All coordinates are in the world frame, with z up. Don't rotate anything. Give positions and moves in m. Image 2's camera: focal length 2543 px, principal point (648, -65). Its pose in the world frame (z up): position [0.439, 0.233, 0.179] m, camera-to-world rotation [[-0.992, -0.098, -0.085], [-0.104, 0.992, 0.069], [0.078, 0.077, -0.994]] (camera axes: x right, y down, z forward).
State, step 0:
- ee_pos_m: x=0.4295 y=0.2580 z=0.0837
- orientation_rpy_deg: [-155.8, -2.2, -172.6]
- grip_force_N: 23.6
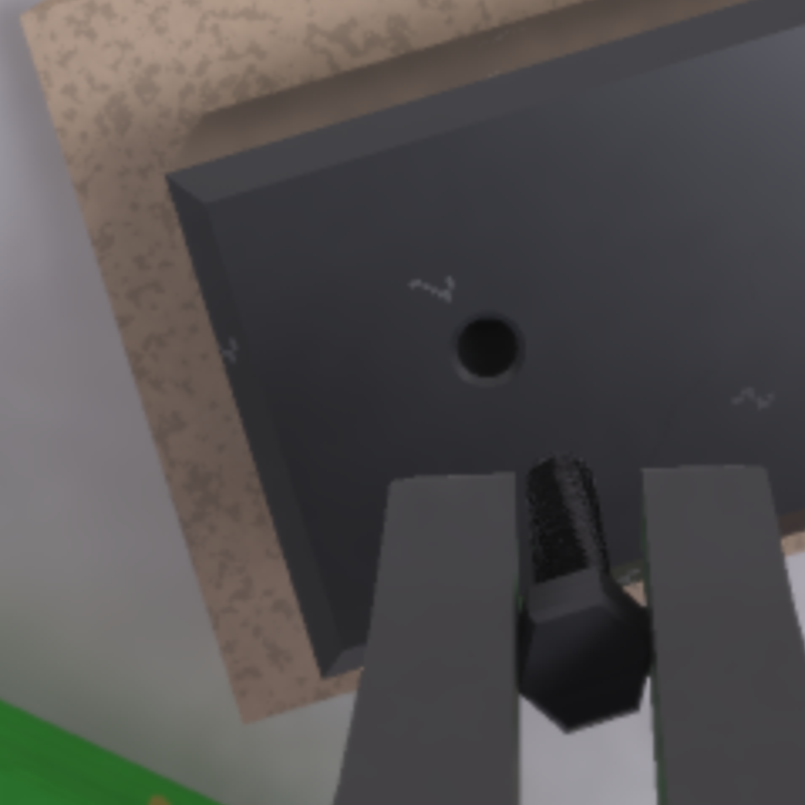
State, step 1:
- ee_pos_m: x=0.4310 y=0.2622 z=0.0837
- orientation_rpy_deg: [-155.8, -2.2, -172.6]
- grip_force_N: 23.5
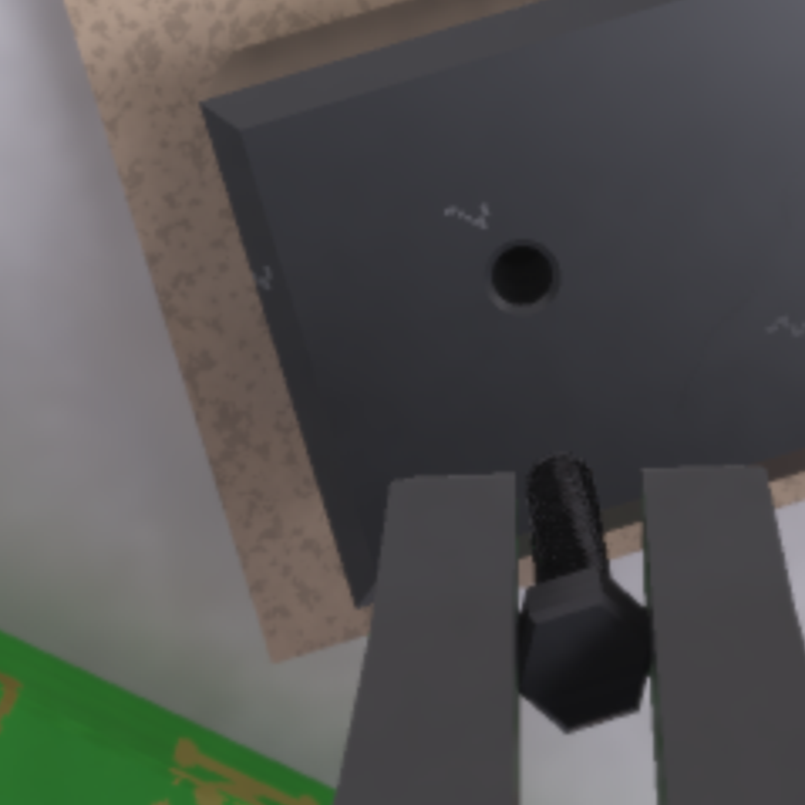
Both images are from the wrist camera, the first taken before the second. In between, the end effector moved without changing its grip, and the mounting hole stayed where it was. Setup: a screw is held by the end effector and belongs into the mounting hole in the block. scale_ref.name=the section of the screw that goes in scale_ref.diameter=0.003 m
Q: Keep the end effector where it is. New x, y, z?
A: x=0.4310 y=0.2622 z=0.0837
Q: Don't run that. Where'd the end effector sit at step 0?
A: x=0.4295 y=0.2580 z=0.0837
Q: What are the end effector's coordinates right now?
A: x=0.4310 y=0.2622 z=0.0837
